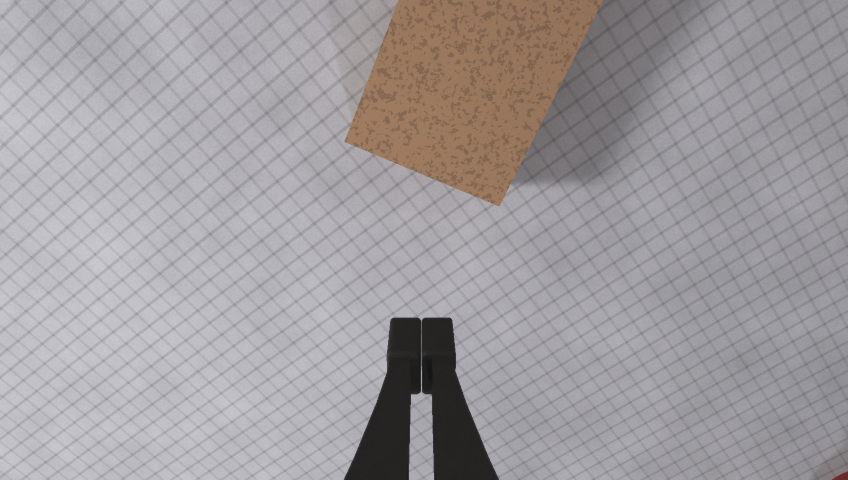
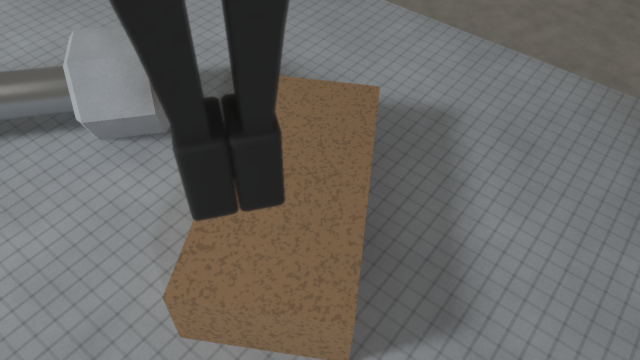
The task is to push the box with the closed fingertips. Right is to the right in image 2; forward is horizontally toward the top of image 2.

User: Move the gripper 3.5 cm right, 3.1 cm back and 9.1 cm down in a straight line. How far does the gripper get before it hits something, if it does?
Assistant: All the way
